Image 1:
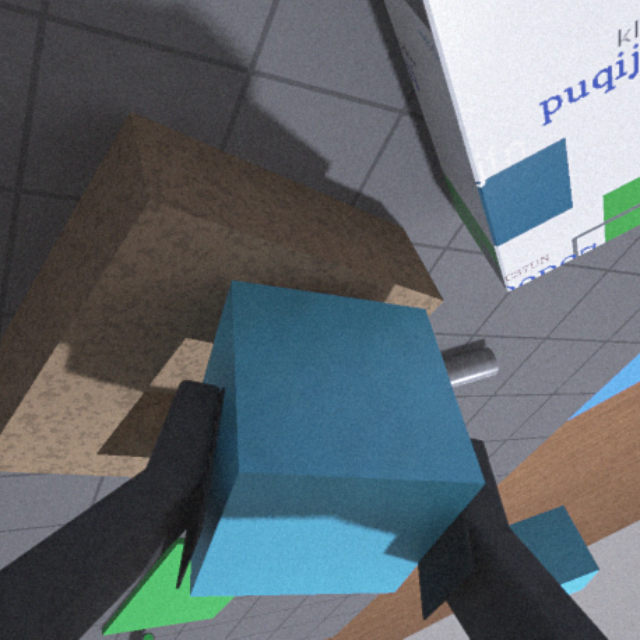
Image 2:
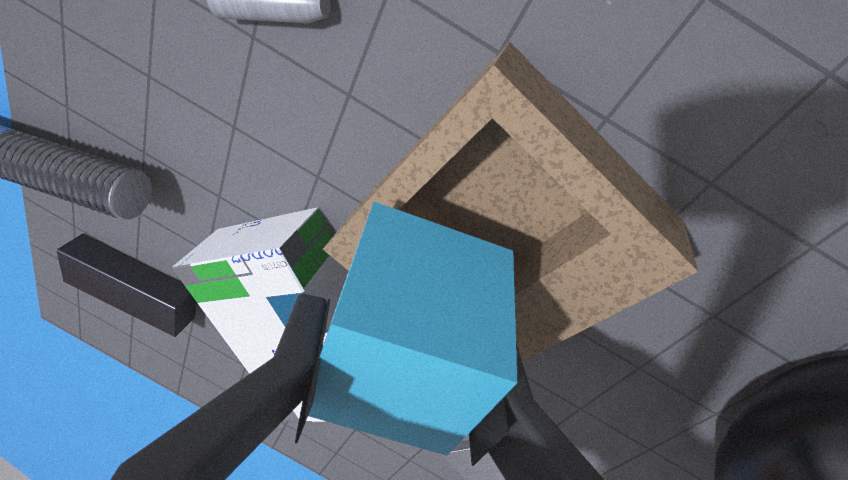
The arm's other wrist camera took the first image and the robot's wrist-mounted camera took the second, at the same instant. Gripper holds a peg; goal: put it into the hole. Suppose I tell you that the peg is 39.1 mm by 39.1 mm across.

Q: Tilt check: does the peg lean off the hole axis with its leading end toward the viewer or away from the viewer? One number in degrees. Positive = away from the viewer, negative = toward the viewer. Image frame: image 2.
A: -3.6
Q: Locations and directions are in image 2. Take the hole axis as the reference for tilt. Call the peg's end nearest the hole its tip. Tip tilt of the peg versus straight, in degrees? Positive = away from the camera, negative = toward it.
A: -3.6°
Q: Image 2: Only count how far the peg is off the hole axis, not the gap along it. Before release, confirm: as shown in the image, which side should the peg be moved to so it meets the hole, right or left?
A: Right
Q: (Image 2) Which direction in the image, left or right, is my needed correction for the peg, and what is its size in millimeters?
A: Right, 13 mm
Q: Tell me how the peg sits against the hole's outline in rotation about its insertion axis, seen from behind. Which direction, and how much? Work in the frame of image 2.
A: Counterclockwise, 18.7 degrees
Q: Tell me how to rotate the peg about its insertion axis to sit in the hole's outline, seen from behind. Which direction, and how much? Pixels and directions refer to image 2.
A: Clockwise, 18.7 degrees
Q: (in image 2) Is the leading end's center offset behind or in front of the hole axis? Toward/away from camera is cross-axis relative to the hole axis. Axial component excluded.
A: behind
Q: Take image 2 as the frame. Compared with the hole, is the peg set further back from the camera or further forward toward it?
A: Further back
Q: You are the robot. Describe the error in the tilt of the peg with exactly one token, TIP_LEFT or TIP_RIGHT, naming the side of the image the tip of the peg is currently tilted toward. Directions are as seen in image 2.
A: TIP_LEFT
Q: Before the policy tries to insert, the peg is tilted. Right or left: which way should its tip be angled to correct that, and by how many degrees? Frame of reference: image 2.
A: Right, 11.1 degrees
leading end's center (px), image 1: [304, 362]
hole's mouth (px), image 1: [223, 410]
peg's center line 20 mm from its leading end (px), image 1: [316, 443]
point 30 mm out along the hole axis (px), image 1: [253, 535]
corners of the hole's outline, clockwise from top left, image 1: [186, 338], [344, 369], [250, 464], [95, 454]
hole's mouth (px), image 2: [493, 225]
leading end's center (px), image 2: [420, 274]
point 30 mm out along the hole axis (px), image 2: [469, 298]
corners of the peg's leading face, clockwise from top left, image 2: [373, 201], [513, 250], [457, 331], [340, 294]
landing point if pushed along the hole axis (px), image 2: [425, 264]
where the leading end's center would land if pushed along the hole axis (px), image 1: [298, 344]
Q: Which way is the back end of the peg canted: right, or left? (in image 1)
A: It's canted left.
